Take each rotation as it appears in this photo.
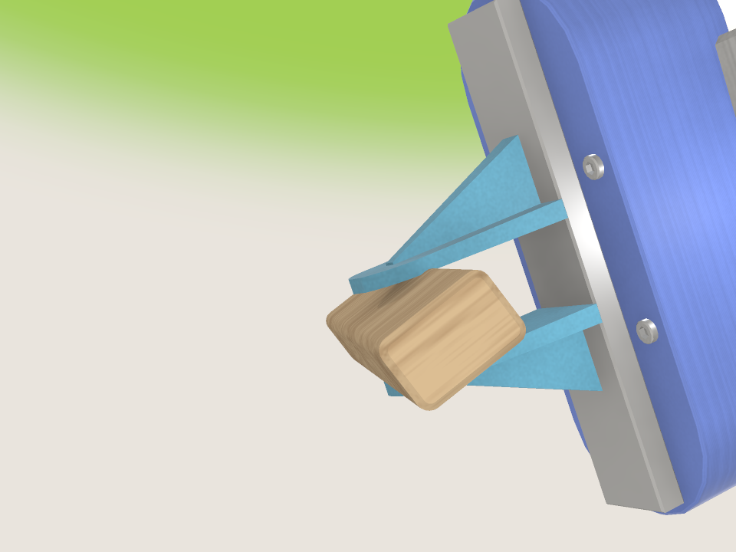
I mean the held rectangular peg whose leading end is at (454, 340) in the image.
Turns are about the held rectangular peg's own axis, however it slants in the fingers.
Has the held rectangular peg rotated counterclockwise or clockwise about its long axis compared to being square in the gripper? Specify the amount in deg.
19° counterclockwise

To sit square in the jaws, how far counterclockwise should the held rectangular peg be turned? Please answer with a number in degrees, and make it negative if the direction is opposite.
-19
